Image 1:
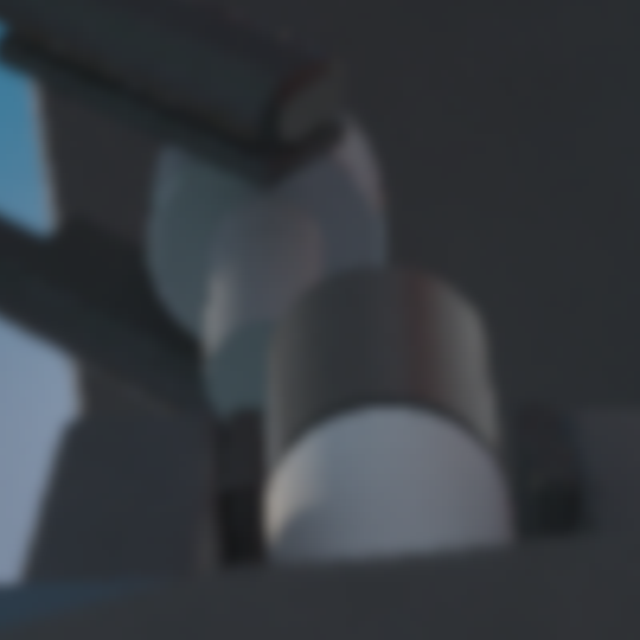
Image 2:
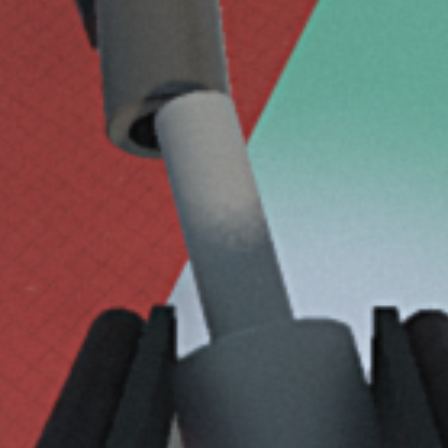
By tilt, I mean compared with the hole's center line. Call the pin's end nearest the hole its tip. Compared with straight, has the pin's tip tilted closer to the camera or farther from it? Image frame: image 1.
Closer to the camera.

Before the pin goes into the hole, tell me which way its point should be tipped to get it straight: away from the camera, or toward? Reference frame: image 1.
Away

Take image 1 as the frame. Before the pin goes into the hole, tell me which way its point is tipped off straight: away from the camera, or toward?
Toward

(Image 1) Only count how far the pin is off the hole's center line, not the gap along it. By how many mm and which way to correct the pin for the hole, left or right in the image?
7 mm right

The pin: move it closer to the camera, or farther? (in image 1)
Closer

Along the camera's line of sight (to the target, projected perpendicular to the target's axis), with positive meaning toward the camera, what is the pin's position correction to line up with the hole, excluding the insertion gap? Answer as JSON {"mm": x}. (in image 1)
{"mm": 3}

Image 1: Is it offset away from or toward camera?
Away
